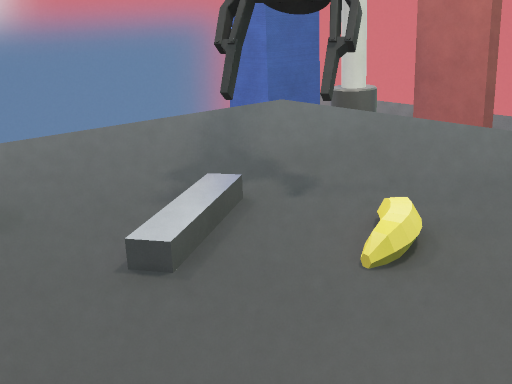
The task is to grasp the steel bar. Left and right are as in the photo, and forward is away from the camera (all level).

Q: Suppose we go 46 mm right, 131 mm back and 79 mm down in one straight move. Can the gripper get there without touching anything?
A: No
